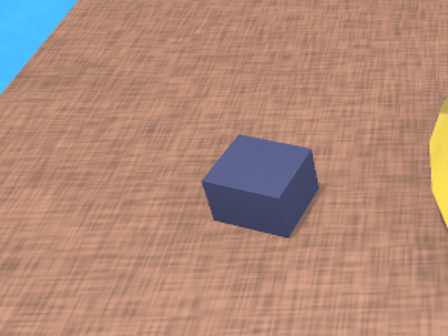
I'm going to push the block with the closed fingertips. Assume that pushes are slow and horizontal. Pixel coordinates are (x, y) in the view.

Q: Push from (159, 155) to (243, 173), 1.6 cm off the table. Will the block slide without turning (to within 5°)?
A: Yes.

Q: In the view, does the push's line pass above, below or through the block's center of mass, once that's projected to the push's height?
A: Through it

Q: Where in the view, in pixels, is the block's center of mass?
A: (262, 184)

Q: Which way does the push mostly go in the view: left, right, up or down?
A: right
